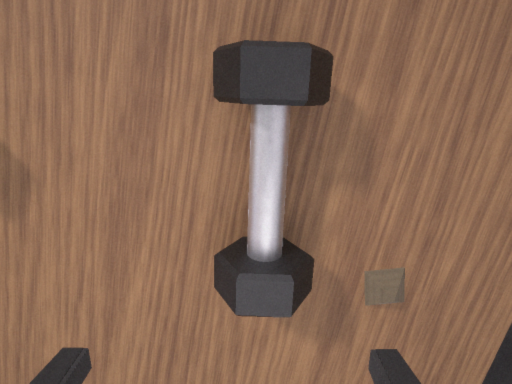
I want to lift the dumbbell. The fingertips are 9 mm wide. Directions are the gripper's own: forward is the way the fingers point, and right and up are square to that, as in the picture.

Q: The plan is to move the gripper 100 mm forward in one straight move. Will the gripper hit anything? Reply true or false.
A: false

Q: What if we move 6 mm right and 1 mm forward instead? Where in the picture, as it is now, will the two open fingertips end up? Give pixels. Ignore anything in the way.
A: (107, 355) and (383, 357)
